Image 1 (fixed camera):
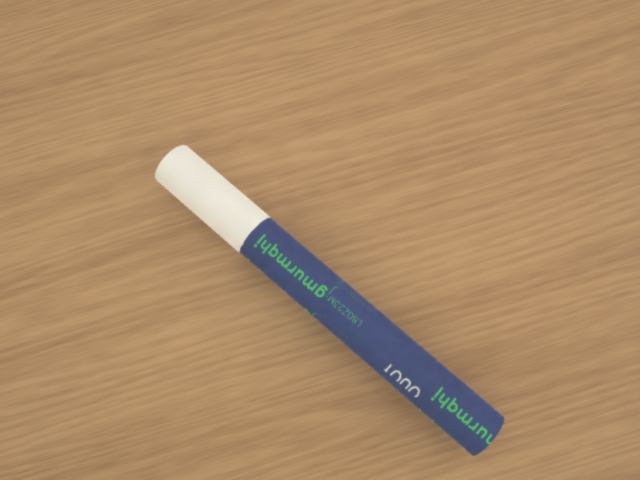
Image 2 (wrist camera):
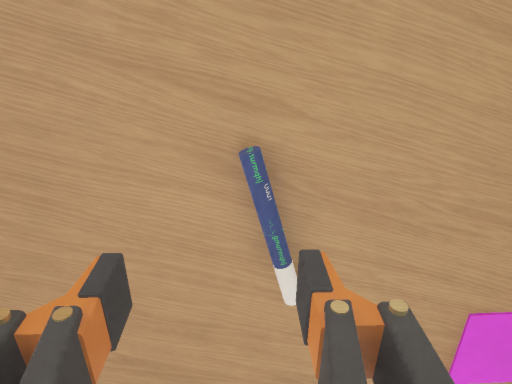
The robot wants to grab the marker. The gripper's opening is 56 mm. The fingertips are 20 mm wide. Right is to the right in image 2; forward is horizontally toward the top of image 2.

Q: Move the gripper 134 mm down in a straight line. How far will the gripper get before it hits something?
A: All the way
